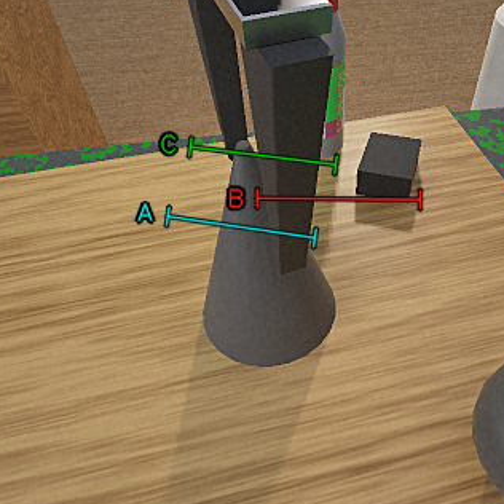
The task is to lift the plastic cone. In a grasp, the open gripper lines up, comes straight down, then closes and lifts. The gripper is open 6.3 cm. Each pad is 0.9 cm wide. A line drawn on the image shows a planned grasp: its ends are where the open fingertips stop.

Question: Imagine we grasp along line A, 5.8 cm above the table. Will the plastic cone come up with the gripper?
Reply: Yes
